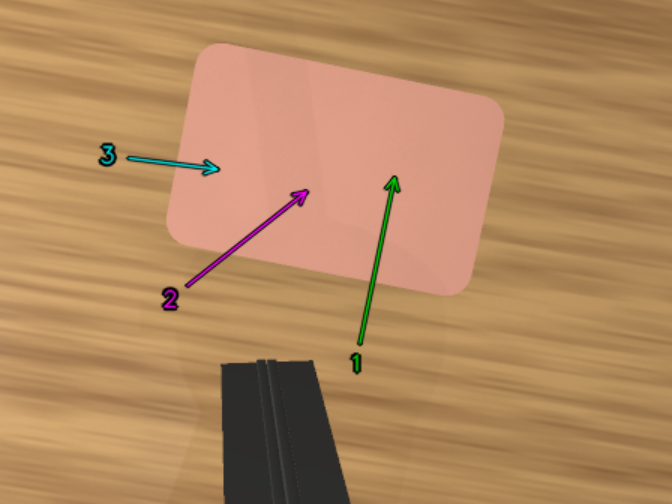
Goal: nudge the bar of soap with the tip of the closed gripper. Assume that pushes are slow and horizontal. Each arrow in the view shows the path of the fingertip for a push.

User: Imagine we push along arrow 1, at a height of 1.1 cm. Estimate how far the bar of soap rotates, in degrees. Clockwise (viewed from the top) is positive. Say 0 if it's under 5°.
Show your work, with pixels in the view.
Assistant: The push goes from (359, 343) to (394, 177).
In the view, it goes mostly up.
The center of mass is at (325, 177).
The push's line passes right of the center of mass.
Pushing up, right of the center of mass, turns it counterclockwise.
Answer: -35
